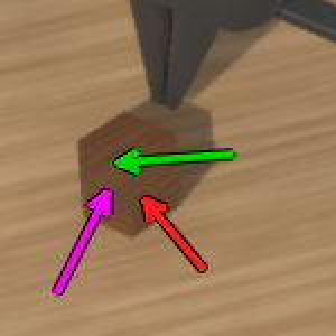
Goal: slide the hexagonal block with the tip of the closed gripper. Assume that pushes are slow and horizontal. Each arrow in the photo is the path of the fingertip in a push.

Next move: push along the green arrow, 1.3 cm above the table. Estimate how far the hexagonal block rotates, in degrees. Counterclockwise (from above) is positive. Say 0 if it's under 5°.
35
